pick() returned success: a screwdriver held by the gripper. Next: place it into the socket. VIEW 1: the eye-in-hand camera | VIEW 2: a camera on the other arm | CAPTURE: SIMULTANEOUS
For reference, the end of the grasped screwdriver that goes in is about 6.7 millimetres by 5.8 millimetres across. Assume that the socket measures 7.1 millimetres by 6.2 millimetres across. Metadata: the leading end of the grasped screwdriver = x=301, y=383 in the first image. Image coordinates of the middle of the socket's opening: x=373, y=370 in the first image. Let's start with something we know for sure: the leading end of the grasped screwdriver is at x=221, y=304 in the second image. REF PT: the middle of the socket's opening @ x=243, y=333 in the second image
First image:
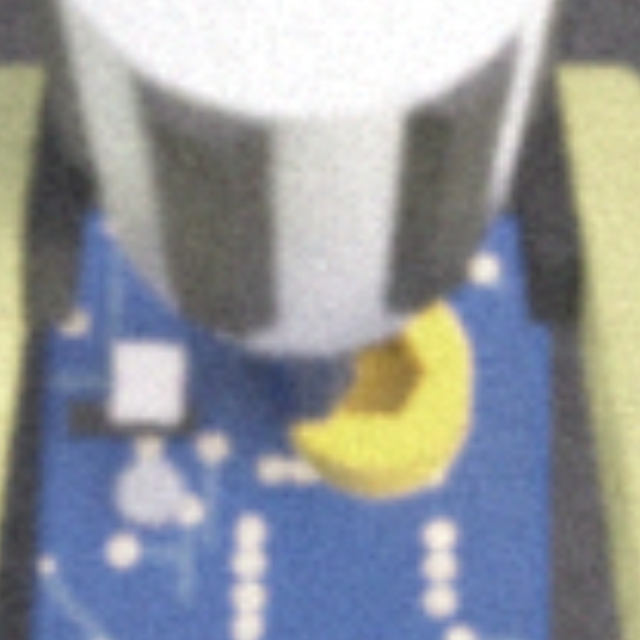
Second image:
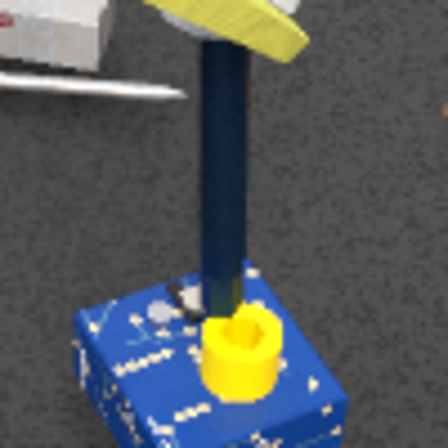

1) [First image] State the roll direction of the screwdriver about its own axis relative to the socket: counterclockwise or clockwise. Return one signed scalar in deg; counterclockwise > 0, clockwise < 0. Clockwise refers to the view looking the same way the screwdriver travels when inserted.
+1
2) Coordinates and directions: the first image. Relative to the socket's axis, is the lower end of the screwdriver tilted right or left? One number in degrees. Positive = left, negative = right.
+2
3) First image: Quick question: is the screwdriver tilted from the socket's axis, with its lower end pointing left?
yes
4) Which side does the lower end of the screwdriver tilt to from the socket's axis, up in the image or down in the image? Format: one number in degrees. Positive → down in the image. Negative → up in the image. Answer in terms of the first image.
-5
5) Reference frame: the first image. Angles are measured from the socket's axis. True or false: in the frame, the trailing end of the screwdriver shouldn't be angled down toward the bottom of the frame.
True
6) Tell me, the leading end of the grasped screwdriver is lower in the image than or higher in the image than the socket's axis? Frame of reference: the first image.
lower
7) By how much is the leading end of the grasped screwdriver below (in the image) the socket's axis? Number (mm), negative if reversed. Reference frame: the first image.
+1
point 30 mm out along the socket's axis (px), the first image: x=362, y=236
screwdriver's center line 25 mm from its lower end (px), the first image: x=301, y=309
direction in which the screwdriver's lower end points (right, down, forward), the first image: [0.00, 0.36, 0.93]
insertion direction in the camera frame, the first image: [0.04, 0.43, 0.90]
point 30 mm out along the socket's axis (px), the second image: x=258, y=192
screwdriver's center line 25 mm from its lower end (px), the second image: x=223, y=196
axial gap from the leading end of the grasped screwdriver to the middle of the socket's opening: 3 mm
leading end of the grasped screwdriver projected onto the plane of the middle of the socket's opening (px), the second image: x=220, y=316
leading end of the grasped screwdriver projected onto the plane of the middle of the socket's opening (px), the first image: x=303, y=393
